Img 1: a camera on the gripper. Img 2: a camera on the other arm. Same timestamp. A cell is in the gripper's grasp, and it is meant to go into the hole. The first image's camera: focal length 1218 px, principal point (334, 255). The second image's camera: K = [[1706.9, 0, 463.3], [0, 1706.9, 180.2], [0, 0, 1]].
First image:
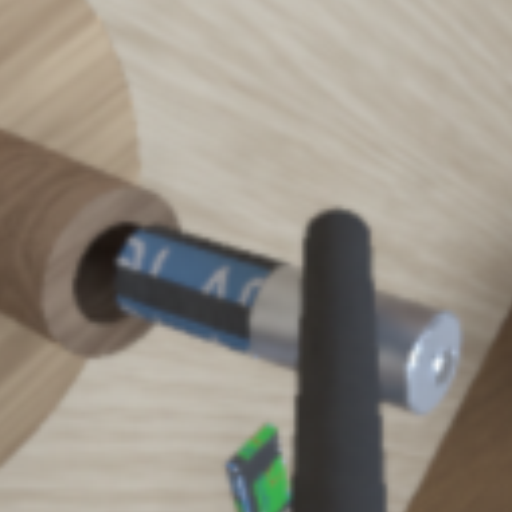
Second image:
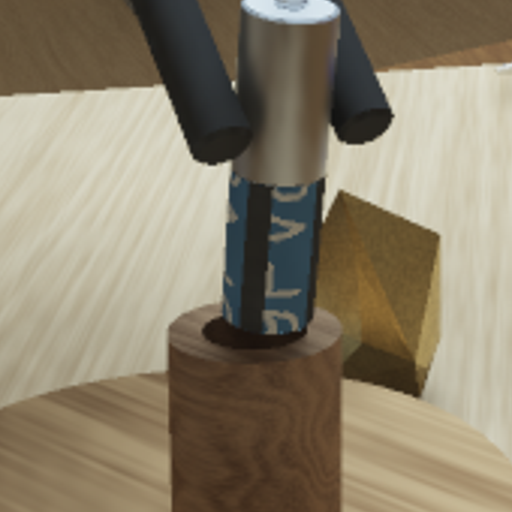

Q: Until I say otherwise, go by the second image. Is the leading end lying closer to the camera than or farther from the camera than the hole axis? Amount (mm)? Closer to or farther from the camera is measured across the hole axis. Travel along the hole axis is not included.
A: closer, 2 mm
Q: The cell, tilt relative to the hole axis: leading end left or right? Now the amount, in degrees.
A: left, 4 degrees
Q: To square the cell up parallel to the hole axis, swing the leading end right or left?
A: right
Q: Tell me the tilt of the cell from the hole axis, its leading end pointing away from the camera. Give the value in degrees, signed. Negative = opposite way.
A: 7
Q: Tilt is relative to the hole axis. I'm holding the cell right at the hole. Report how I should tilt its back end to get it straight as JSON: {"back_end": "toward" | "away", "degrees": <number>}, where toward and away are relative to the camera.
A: {"back_end": "away", "degrees": 7}
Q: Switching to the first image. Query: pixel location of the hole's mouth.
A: (116, 273)
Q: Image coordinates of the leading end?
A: (145, 269)
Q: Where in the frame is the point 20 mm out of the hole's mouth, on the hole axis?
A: (208, 318)
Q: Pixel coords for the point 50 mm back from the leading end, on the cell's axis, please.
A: (437, 364)
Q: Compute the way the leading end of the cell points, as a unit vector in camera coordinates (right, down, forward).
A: [-0.84, -0.24, 0.49]
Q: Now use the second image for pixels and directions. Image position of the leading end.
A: (267, 313)
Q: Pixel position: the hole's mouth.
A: (254, 329)
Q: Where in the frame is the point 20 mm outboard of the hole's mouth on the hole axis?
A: (253, 207)
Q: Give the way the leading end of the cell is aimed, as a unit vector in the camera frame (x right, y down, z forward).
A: [-0.11, 0.91, 0.39]
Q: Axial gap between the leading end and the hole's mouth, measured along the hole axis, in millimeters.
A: 3 mm
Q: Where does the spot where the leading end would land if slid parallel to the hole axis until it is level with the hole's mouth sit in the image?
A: (267, 334)
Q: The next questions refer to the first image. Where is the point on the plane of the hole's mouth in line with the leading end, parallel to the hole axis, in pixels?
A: (130, 262)
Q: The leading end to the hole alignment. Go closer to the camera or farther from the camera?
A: closer
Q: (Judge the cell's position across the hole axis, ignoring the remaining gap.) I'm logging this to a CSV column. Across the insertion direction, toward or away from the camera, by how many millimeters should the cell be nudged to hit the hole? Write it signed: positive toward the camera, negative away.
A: 2
